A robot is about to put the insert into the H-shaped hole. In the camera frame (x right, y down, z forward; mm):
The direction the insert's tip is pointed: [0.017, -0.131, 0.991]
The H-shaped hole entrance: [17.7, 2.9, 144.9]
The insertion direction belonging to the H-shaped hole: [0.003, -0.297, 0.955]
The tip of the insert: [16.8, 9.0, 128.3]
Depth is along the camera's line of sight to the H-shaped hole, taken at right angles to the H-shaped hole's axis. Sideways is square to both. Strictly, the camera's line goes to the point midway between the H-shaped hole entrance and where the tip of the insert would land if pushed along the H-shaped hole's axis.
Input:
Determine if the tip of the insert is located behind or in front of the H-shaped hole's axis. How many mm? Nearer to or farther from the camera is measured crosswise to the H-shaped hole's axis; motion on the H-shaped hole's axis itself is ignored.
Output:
Behind, 0.5 mm
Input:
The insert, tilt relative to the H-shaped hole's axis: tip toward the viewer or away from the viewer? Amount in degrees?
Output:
Away, 9.5 degrees
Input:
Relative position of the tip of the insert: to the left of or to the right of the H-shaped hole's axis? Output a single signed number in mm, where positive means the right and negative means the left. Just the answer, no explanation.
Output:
-1.0
